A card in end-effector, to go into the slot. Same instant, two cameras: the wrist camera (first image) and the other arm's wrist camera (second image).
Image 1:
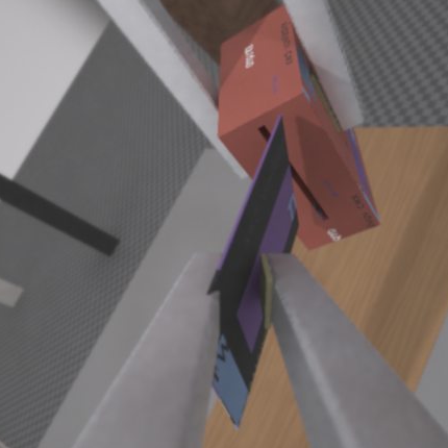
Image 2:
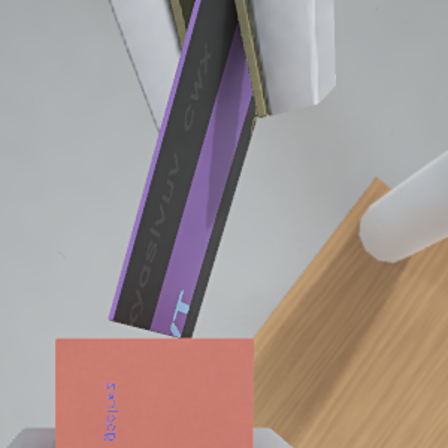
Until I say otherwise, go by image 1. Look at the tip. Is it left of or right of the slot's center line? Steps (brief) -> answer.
Tip at [290, 175], slot at [296, 177]
Gap along the axis ≈ 3.8 mm
Pushed straight in, it lands at [289, 169]
Its miss has a component of 6.0 px left
Scale that way ≈ 2.66 px/mm
Offset = 6.0 / 2.66 = 2.3 mm
Final answer: left

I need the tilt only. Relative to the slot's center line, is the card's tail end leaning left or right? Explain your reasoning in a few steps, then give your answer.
Tip at [290, 175]
50 mm back along its center line: [253, 283]
If it were straight, that would be at [303, 286]
The difference has a component of 48.8 px left
At about 3.28 px/mm, that's 48.8 / 3.28 = 14.9 mm
Its tail end leans asin(14.9 / 50) = 17° that way, so its tip points right
Final answer: left

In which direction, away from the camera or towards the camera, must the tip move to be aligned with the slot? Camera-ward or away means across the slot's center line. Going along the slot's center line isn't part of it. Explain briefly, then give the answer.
Image 1: tip at [290, 175], slot at [296, 177]
Image 2: tip at [156, 332], slot at [154, 352]
Let g be the gap along the axis, d the offset away from image 1's camera, and s the offset to the right in image 1
s ≈ -2.2 mm
In image 1 it looks -1.1 mm out along the axis: 0.67 g + 0.74 d + 0.01 s = -1.1
In image 2 it looks 4.2 mm out along the axis: 1.0 g - 0.07 d - 0.02 s = 4.2
Solving: g = 3.8 mm, d = -4.9 mm
Final answer: away

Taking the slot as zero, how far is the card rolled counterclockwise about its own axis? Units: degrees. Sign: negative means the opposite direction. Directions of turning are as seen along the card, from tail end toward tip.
-20

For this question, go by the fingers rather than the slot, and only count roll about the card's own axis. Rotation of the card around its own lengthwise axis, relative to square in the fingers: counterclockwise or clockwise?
counterclockwise
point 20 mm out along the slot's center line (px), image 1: [301, 215]
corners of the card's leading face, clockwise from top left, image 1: [280, 117], [282, 117], [298, 222], [296, 222]
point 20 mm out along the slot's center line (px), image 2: [154, 260]
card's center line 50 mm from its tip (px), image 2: [227, 85]
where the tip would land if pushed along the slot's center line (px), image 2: [156, 350]
